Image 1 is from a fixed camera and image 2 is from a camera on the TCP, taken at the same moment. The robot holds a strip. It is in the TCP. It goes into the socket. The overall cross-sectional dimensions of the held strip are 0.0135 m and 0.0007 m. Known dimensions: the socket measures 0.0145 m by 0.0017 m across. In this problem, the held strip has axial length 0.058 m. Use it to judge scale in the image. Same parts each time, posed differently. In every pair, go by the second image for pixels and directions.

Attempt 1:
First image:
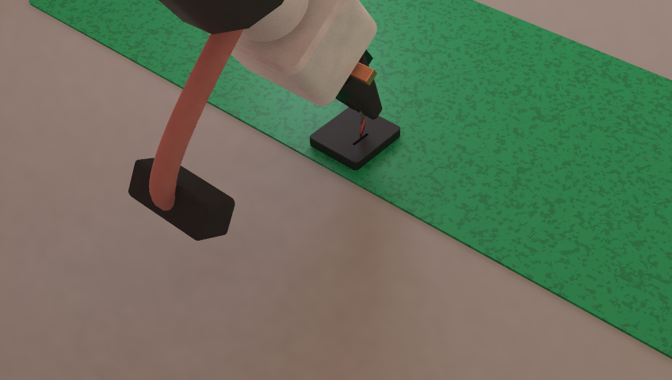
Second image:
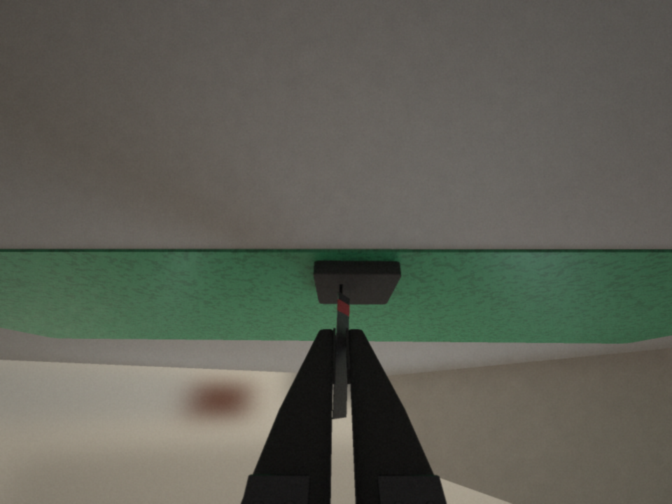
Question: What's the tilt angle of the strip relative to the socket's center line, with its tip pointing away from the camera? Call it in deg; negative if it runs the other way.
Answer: -1

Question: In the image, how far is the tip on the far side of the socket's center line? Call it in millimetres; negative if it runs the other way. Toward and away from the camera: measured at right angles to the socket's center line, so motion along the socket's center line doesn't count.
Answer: 4

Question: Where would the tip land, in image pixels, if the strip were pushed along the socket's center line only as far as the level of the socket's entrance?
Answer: [344, 291]

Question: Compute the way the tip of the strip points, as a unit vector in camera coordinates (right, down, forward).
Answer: [0.05, -0.90, 0.44]

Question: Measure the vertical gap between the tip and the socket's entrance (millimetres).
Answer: 2

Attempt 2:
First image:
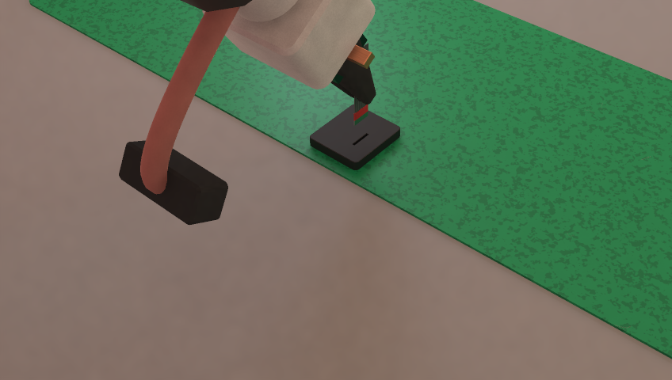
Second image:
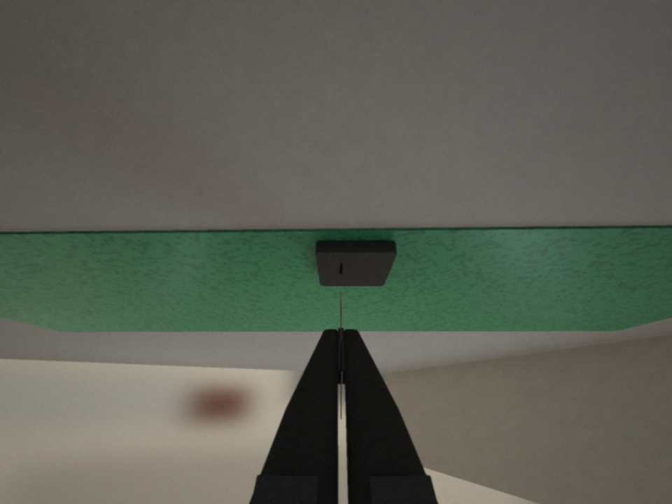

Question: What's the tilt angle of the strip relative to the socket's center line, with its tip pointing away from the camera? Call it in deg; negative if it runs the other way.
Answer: 0

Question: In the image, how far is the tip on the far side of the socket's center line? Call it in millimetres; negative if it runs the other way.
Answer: 0

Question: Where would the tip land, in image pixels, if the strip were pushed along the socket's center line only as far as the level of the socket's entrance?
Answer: [340, 269]

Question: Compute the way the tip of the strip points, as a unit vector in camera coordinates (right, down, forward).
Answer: [0.01, -0.88, 0.47]

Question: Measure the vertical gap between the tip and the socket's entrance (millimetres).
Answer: 16

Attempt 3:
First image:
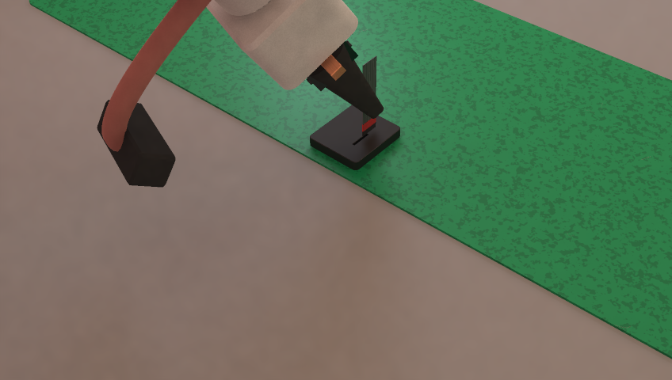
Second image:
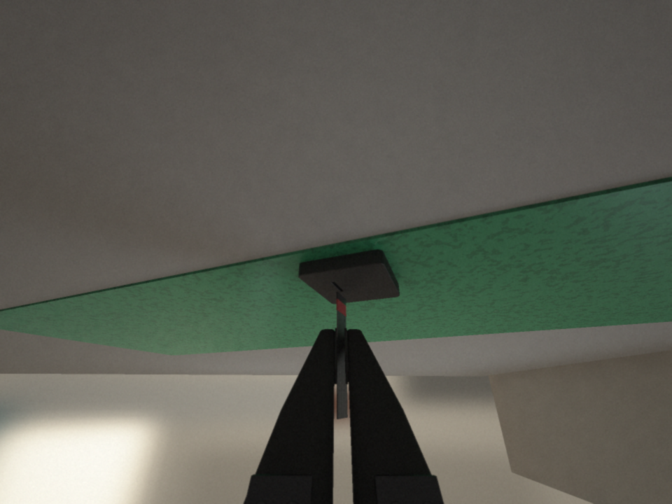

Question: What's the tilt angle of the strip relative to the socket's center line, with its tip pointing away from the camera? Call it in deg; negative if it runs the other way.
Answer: 0

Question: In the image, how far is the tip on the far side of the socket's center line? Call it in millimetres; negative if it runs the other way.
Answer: 8

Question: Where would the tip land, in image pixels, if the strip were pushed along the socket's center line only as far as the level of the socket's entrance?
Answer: [341, 292]

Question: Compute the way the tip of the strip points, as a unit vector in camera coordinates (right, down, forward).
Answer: [0.00, -0.88, 0.47]

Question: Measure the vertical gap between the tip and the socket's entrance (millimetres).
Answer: 2
